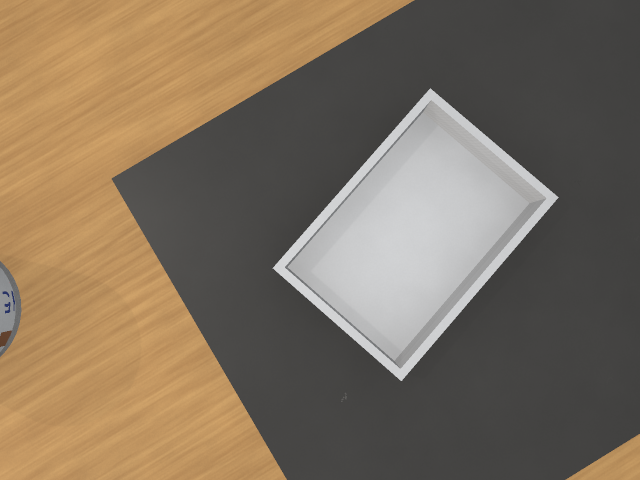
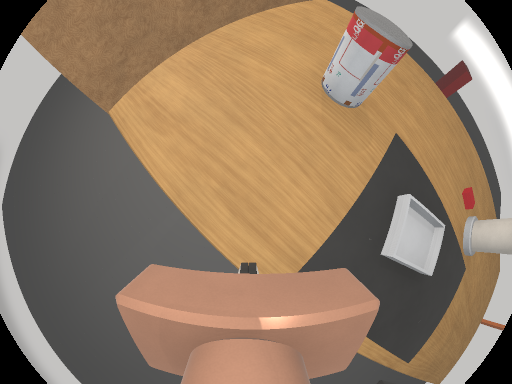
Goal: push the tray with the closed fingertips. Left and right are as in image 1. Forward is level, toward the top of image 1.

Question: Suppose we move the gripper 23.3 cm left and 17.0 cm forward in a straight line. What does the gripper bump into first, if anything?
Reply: The can
